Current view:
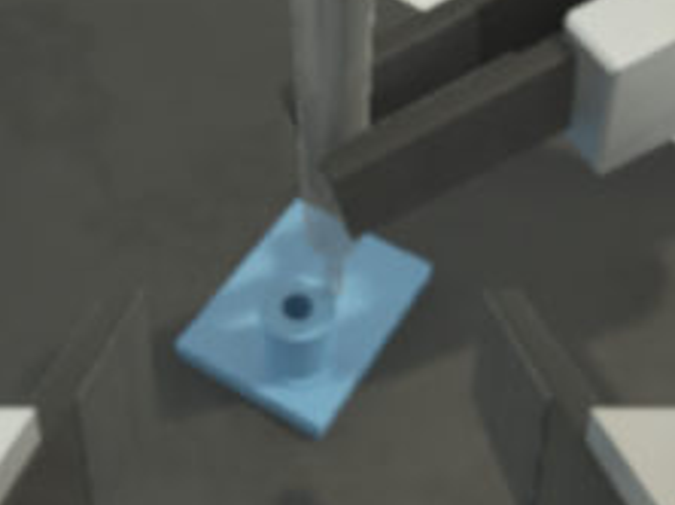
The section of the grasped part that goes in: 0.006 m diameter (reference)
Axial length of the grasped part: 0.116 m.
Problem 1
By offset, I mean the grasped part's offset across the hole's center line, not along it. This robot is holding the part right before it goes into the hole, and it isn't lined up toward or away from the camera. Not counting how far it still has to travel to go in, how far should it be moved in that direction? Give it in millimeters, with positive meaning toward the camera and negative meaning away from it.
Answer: +5.1 mm

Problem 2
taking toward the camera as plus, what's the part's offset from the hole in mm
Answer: -5.1 mm

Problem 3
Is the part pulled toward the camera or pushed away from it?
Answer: pushed

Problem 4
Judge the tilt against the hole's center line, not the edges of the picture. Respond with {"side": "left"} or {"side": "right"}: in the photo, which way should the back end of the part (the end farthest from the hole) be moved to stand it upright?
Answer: {"side": "right"}

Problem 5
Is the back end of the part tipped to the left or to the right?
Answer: left

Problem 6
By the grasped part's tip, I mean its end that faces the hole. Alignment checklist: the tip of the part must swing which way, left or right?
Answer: left

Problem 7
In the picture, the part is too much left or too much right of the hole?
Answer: Too much right

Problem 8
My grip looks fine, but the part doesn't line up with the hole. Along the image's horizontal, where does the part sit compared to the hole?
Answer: To the right of it.

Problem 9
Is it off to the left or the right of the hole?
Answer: right
